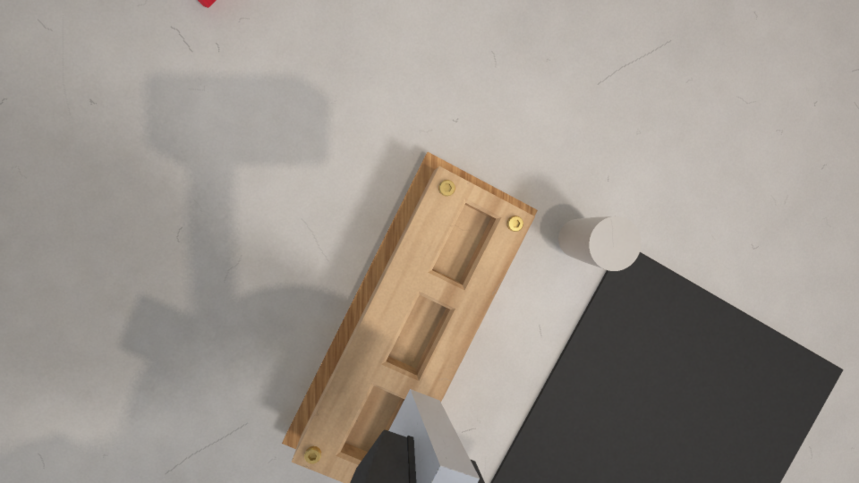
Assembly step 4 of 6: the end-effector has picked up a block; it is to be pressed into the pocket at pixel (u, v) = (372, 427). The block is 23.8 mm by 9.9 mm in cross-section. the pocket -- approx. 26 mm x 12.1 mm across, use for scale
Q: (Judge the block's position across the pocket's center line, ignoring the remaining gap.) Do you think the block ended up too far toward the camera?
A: Yes
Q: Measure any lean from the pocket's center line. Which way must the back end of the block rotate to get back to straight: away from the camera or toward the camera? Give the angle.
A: Toward the camera, 4°
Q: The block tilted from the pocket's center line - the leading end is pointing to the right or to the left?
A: left
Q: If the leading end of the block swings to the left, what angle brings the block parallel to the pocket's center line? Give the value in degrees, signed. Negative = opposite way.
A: -7
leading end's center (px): [406, 431]
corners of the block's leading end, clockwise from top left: [410, 388], [439, 400], [402, 472], [372, 462]
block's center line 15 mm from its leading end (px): [417, 465]
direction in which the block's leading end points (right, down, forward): [-0.24, -0.14, 0.96]
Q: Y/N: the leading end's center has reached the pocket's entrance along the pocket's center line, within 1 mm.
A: no
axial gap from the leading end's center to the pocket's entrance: 24.6 mm
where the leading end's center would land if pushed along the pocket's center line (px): [402, 393]
